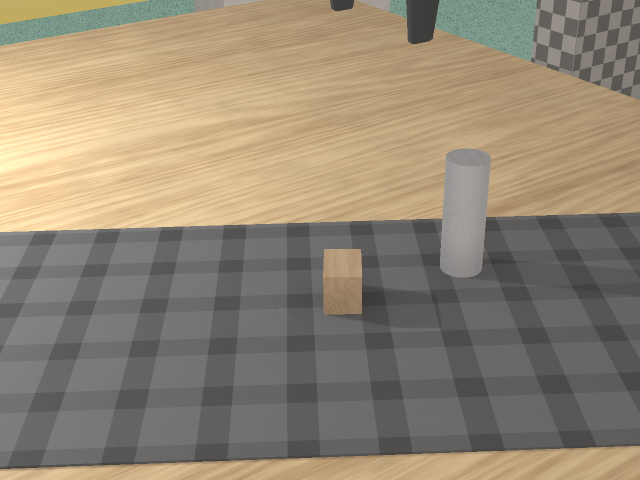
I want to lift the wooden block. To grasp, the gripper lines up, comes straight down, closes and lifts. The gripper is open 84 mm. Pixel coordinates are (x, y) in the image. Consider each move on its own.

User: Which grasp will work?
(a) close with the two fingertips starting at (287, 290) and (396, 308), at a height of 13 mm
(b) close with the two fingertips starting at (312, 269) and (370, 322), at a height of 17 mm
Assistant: (a)

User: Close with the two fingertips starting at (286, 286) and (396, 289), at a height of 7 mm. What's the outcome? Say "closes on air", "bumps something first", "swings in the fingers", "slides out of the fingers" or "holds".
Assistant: holds

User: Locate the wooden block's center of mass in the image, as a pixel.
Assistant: (342, 281)
